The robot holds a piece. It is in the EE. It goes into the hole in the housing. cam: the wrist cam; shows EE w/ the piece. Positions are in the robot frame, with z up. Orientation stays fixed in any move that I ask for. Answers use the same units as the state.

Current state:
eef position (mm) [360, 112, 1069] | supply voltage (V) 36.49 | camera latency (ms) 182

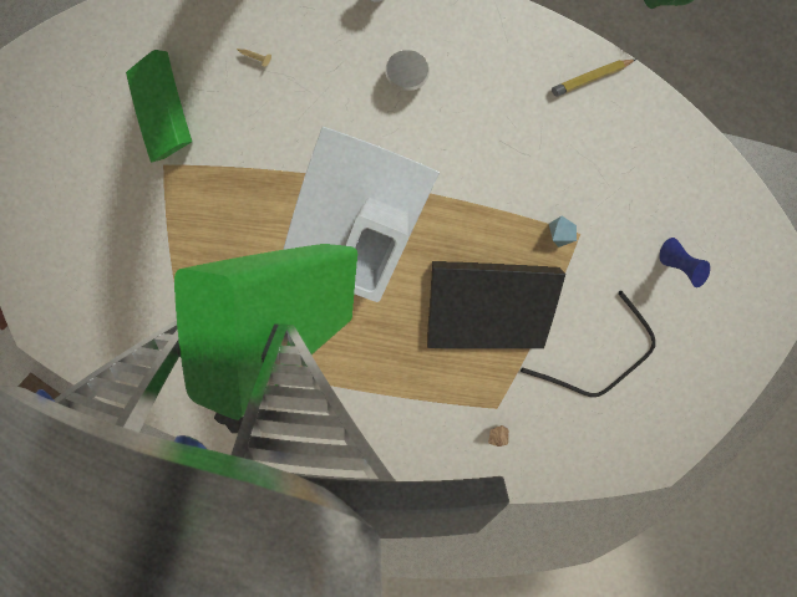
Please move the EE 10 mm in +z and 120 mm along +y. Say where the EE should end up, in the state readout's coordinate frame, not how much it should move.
[360, 232, 1079]

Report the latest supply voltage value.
36.49 V
